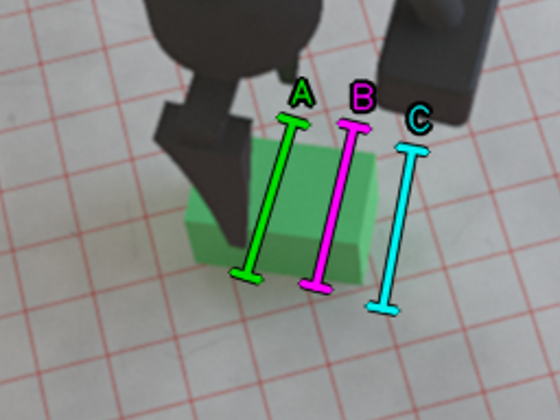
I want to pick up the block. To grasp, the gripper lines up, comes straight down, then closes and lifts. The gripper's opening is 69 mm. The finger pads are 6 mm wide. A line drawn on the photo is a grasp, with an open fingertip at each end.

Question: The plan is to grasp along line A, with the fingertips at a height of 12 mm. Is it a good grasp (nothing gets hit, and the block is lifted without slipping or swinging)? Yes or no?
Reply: Yes
